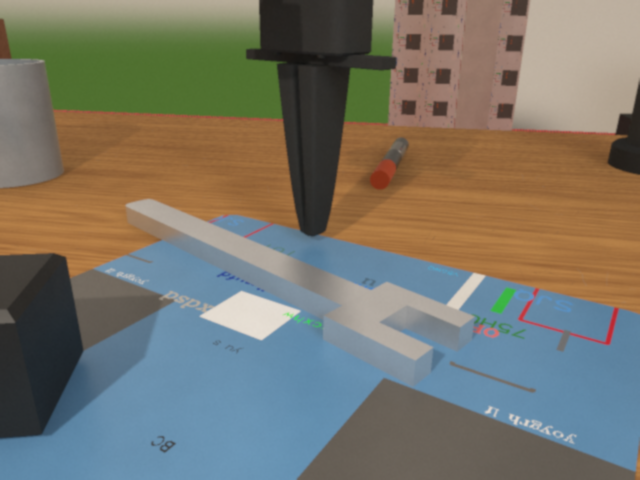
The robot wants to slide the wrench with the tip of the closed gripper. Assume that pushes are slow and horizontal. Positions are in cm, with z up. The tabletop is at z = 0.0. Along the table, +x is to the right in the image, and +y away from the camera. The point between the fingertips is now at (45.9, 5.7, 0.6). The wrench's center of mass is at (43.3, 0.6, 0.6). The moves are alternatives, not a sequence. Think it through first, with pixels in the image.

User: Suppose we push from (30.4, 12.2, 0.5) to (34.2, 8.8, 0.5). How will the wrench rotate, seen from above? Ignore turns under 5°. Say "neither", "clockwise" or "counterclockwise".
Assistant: Center of mass: (264, 267)
Path: (104, 199) to (142, 215)
Looking along the push, its line passes 0.1 cm left of the center of mass.
That leaves almost no lever to turn it.
Answer: neither

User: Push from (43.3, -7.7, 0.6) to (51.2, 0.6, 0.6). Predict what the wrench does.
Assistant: Center of mass: (264, 267)
Path: (244, 356) to (411, 267)
Looking along the push, its line passes 5.7 cm right of the center of mass.
Pushing on the right turns it counterclockwise.
Answer: It slides, and turns counterclockwise by about 30° (seen from above).
